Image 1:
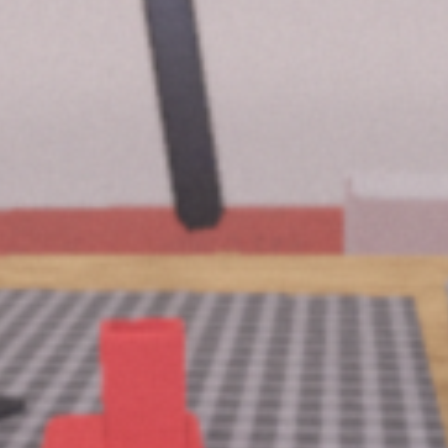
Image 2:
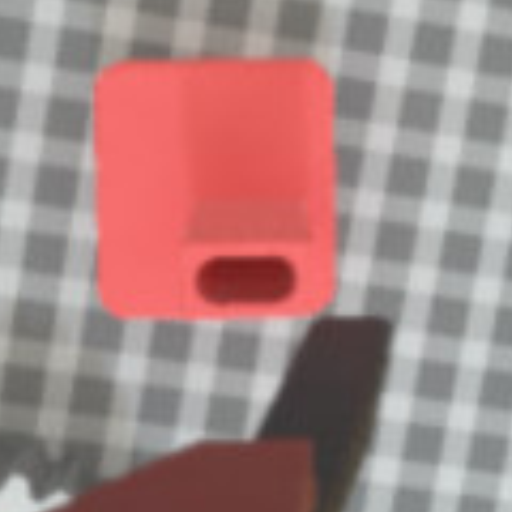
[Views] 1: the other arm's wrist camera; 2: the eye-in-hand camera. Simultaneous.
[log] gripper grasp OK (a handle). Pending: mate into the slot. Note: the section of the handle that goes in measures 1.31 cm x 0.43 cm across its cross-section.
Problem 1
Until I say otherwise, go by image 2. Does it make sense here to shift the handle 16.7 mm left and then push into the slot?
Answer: No. Tilt the handle's tail end 8° right and 4° toward the bottom of the picture, pivoting on its leading end. Then make that move, and slide it straight in.
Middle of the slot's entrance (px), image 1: (141, 326)
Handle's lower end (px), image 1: (202, 229)
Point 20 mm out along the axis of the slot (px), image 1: (139, 253)
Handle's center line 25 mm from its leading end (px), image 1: (188, 135)
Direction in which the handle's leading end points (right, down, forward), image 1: [0.14, 0.94, 0.30]
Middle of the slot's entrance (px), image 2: (246, 280)
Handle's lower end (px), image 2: (353, 324)
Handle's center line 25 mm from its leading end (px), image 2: (338, 365)
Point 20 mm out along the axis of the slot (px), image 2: (243, 312)
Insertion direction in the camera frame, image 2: [-0.11, -0.12, 0.99]
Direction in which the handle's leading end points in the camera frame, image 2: [0.02, -0.05, 1.00]
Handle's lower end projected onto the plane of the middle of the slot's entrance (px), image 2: (344, 282)
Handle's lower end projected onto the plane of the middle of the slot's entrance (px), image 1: (204, 324)
